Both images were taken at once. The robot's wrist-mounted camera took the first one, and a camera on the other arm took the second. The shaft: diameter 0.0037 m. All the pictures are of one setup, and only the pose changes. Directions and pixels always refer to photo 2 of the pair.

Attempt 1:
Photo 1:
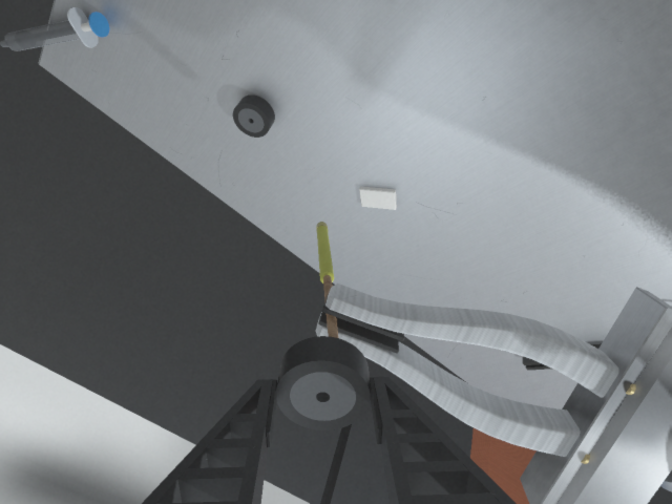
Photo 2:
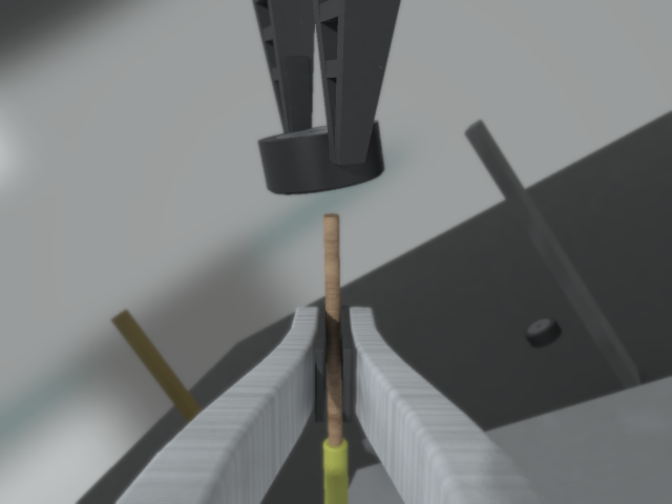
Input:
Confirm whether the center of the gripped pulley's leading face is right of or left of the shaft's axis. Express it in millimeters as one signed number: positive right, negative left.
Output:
-1.0
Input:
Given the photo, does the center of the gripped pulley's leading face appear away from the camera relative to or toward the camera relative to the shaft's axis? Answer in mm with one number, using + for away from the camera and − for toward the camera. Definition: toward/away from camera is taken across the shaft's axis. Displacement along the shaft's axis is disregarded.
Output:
3.8
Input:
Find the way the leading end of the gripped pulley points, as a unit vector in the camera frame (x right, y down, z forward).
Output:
[0.16, 0.95, 0.28]

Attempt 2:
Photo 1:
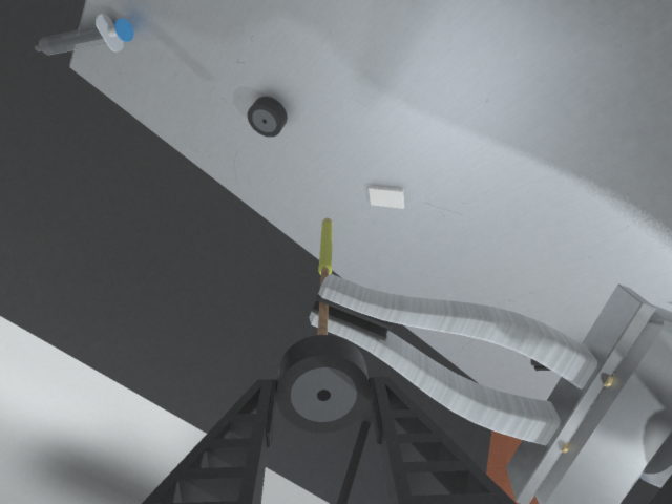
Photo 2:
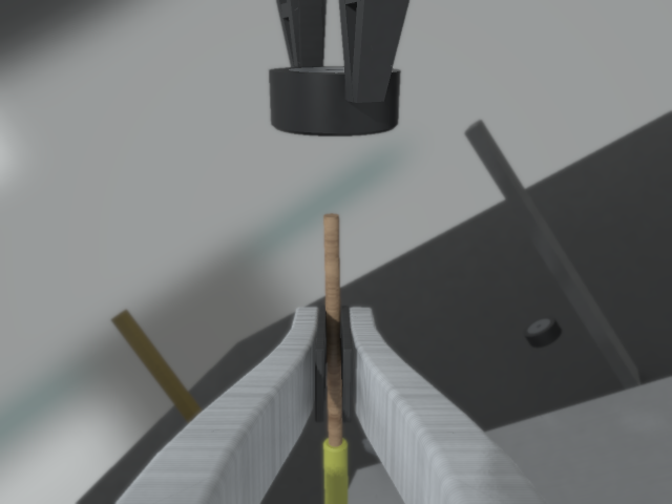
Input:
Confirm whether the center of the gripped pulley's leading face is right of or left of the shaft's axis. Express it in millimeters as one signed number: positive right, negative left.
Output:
1.0
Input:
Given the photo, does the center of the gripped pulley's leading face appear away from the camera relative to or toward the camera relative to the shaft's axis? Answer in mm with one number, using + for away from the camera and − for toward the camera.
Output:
-0.1
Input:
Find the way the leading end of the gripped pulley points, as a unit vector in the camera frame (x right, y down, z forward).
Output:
[0.00, 0.93, 0.37]

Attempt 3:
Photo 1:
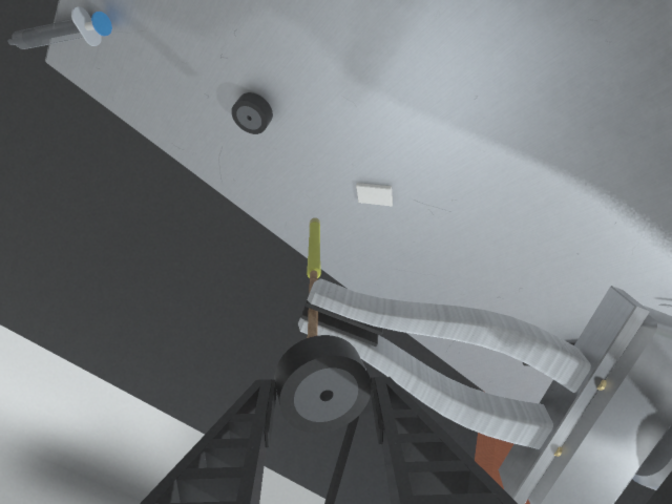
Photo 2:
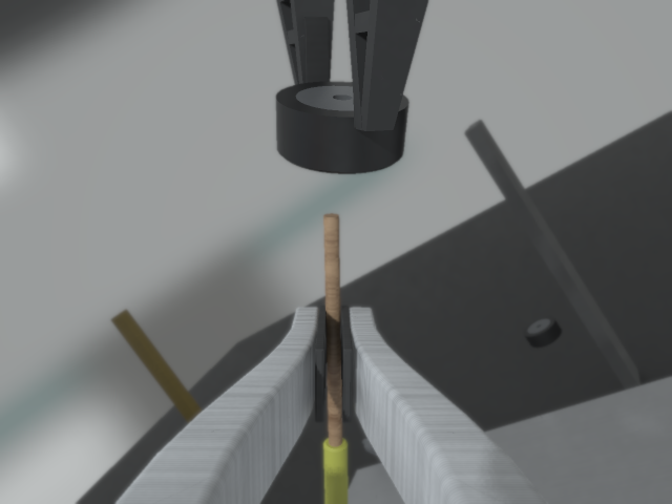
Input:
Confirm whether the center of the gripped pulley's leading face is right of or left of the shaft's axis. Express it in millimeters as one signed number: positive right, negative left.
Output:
2.2
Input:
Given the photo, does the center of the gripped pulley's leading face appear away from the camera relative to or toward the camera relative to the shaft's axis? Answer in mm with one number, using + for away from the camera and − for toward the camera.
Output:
-1.5
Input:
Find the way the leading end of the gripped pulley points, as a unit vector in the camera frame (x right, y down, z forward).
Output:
[-0.04, 0.86, 0.51]
